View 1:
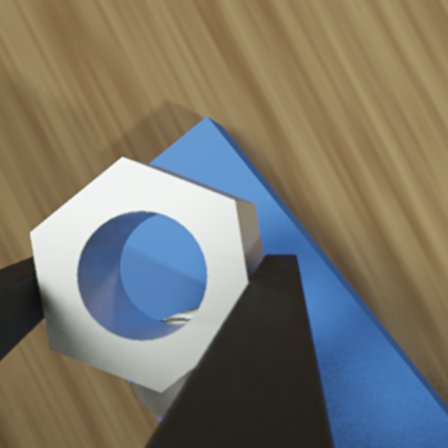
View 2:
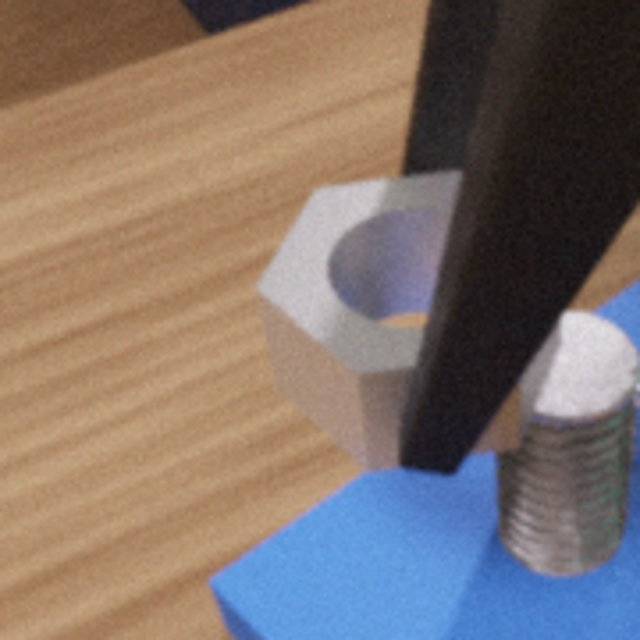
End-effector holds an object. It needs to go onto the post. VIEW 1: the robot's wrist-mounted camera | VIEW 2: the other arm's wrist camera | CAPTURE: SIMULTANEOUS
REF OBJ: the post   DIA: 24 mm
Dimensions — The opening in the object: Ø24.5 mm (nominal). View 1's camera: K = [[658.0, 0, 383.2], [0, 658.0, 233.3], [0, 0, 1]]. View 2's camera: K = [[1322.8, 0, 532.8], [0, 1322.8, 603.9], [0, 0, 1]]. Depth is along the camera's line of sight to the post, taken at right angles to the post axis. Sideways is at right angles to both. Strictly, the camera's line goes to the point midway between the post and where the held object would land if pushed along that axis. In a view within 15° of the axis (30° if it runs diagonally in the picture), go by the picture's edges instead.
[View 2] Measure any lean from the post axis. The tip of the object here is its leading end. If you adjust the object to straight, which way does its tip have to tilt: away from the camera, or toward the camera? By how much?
Away from the camera, 2 degrees
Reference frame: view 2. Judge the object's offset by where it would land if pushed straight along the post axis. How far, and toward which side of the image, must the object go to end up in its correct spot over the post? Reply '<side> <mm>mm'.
right 22.6mm
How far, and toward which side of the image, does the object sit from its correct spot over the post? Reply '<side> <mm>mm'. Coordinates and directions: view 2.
left 22.6mm
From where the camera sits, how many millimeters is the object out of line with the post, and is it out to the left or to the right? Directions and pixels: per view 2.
22.6 mm, to the left
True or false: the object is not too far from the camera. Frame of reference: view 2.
True
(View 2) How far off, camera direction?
1.1 mm too close to the camera.
